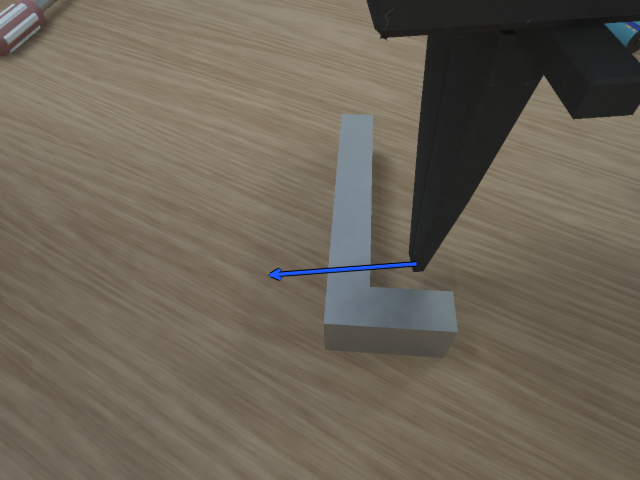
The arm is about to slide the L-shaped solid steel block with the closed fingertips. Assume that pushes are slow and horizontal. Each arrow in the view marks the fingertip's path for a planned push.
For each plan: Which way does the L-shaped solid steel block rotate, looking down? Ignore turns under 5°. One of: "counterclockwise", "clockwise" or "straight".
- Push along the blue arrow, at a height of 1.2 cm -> clockwise
